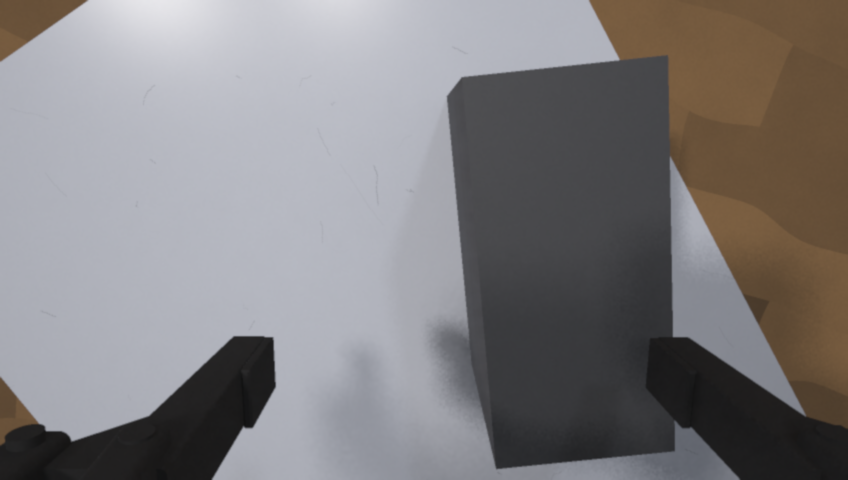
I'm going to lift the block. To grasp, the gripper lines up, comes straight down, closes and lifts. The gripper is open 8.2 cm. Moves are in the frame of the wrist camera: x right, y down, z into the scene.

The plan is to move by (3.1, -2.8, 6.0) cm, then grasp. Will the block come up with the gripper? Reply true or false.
true

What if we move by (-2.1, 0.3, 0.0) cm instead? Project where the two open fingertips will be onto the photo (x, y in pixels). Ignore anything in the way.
(181, 377) and (553, 377)

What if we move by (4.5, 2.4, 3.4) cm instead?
(467, 421) and (756, 421)

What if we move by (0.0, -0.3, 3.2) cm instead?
(306, 326) and (600, 327)

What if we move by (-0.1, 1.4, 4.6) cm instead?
(314, 373) and (583, 374)
